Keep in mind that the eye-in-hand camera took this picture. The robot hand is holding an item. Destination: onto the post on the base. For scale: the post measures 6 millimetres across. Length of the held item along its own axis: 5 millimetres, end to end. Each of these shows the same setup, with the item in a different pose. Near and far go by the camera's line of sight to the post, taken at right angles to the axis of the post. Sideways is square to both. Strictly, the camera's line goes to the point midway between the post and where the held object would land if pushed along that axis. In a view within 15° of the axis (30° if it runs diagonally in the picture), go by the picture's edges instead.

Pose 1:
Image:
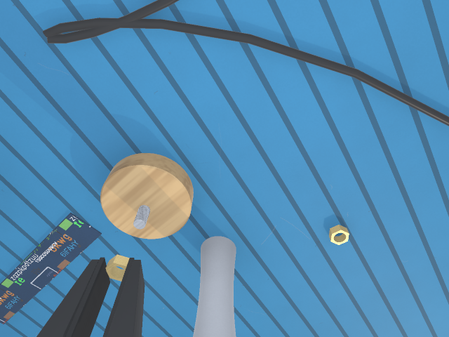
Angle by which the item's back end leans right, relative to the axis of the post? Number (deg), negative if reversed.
-4
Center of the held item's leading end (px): (122, 263)
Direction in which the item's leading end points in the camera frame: [0.08, -0.50, 0.86]
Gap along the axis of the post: 0.023 m

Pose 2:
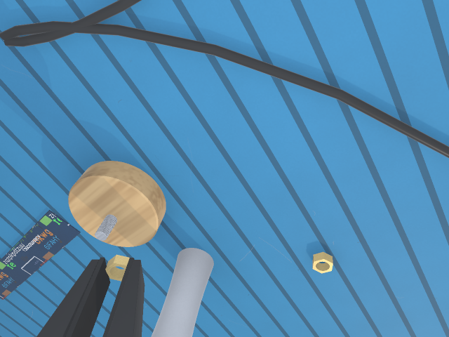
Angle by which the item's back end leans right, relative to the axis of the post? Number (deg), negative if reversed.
5
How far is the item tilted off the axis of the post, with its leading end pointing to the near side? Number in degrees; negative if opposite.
-9
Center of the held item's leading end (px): (121, 263)
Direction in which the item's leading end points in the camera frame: [0.01, -0.50, 0.86]
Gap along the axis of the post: 0.013 m

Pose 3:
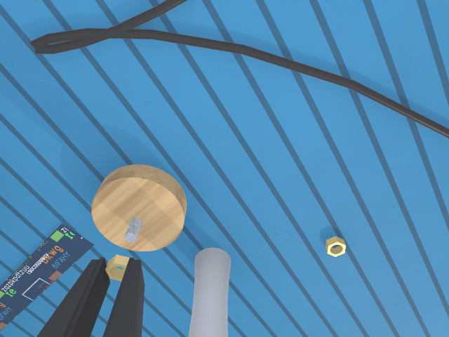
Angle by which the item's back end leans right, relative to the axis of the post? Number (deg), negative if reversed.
0
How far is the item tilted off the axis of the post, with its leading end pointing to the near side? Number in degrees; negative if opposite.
0
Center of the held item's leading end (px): (121, 263)
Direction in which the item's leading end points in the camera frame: [0.01, -0.50, 0.86]
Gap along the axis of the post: 0.016 m
